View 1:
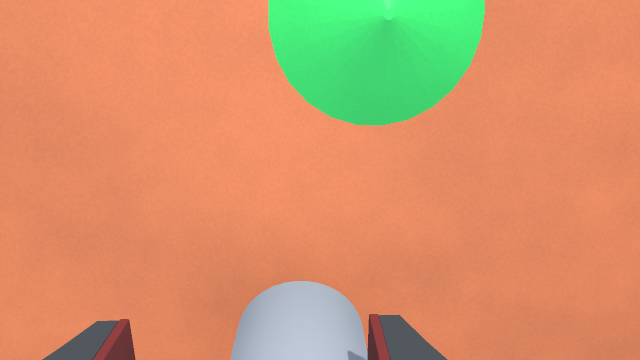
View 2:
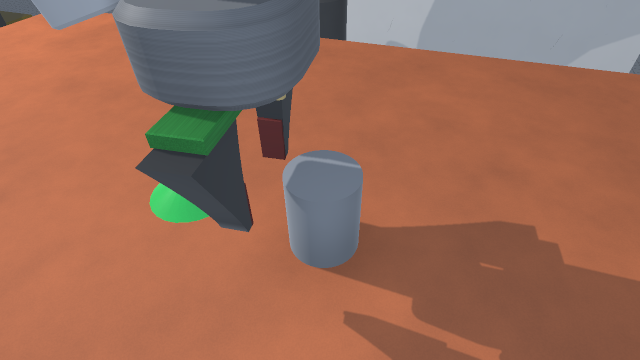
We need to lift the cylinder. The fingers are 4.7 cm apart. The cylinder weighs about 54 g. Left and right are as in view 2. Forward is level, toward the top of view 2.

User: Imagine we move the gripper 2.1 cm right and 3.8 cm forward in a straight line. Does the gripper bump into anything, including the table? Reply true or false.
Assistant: true
